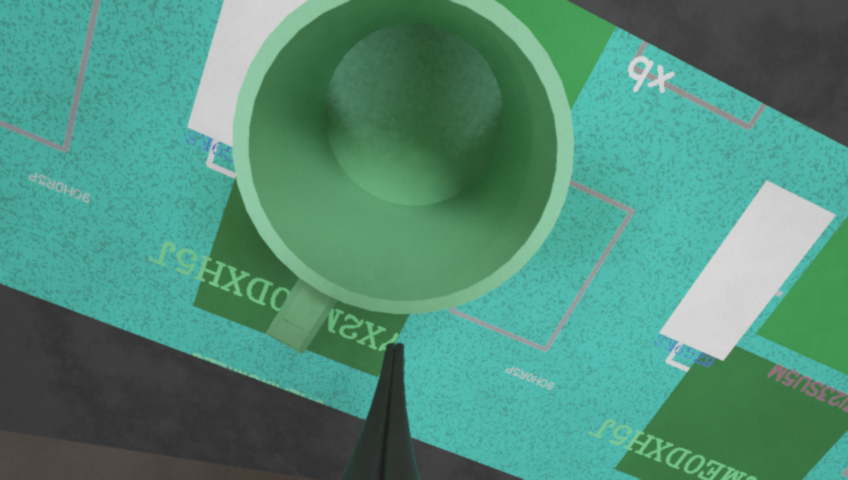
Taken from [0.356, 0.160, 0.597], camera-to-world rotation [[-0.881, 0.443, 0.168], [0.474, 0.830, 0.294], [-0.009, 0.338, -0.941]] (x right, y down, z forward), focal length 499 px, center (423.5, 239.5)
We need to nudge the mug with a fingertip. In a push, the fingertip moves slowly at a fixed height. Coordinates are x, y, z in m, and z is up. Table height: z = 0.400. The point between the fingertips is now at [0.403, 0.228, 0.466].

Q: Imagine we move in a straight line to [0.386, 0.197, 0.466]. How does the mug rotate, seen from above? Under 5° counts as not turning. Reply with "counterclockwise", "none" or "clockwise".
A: none

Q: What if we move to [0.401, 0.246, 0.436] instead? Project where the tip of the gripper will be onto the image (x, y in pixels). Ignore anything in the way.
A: [428, 338]

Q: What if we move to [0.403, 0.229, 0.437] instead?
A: [401, 306]

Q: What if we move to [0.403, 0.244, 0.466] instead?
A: [421, 388]

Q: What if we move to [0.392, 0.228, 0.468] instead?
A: [429, 336]
